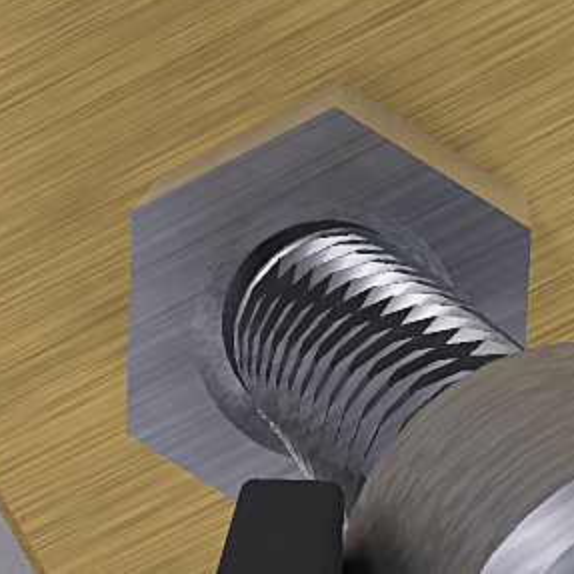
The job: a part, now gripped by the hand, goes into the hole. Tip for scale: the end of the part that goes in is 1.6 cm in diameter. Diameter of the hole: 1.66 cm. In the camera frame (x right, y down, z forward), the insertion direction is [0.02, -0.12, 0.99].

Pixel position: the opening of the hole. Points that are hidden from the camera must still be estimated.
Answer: (327, 332)
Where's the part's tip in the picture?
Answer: (334, 328)
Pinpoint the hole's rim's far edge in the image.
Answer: (301, 434)
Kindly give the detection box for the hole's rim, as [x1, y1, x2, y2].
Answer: [219, 226, 435, 437]
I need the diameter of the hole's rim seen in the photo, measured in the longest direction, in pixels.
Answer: 217 px
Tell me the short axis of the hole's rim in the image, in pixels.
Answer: 210 px
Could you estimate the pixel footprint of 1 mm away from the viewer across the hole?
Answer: 12.8
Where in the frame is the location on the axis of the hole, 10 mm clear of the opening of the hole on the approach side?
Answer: (317, 371)
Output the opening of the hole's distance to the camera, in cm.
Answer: 15.2 cm
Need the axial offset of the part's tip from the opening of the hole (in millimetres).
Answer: 5.0 mm
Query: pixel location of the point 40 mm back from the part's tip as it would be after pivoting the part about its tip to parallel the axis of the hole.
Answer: (284, 532)
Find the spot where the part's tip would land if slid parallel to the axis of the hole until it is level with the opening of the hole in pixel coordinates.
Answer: (338, 310)
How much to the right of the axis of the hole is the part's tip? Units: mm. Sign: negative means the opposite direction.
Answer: 0.5
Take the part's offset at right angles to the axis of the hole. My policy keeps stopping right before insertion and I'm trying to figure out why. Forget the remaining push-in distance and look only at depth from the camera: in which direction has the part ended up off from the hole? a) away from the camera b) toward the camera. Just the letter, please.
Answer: b
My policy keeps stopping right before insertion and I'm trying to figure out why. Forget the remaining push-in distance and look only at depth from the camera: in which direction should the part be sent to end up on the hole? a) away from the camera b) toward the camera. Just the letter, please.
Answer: a
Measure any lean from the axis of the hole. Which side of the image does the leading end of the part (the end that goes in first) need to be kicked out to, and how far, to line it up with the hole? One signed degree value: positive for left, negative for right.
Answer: -21°
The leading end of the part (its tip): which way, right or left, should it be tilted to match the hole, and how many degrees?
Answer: Right, 21°
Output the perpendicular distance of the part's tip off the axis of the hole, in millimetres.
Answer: 2.0 mm
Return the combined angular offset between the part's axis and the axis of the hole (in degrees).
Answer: 21°
